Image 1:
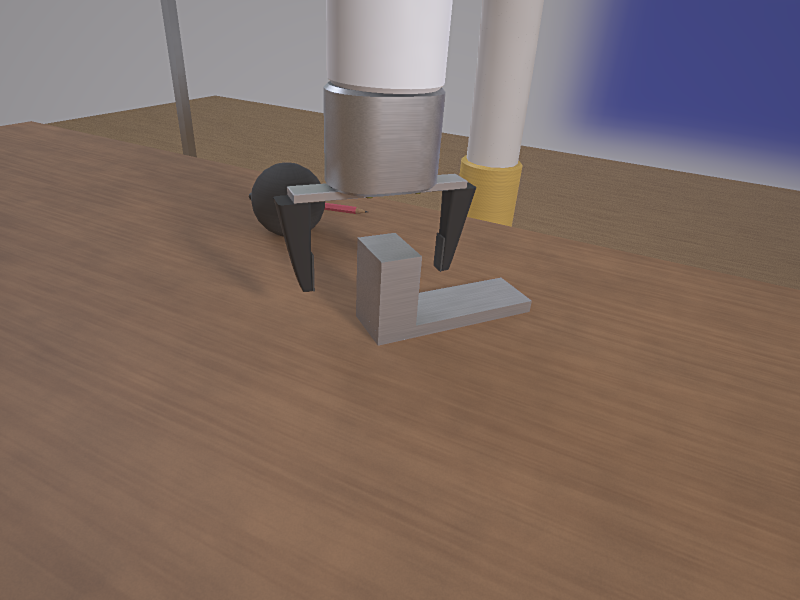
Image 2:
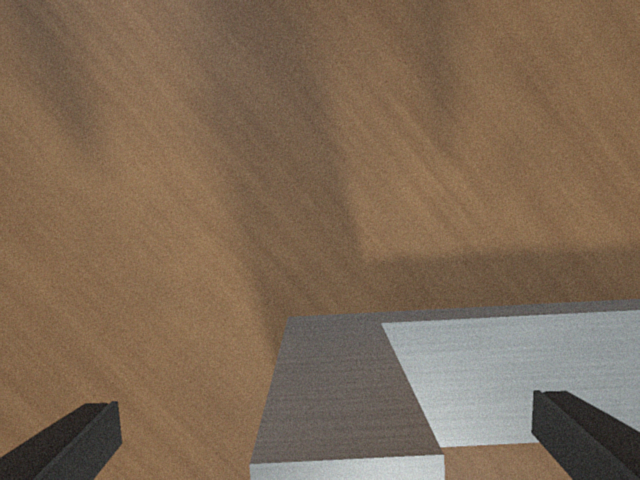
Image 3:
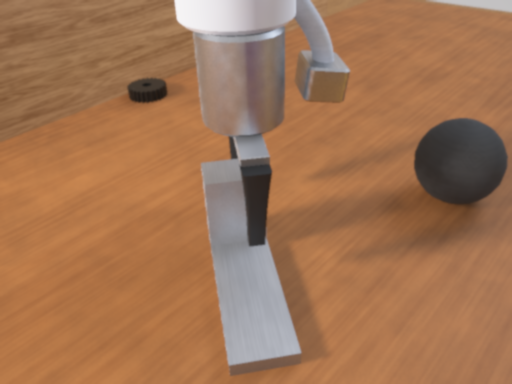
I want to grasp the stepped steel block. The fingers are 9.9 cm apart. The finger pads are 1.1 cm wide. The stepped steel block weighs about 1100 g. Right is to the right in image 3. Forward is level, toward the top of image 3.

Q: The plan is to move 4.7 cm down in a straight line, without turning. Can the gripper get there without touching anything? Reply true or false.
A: false
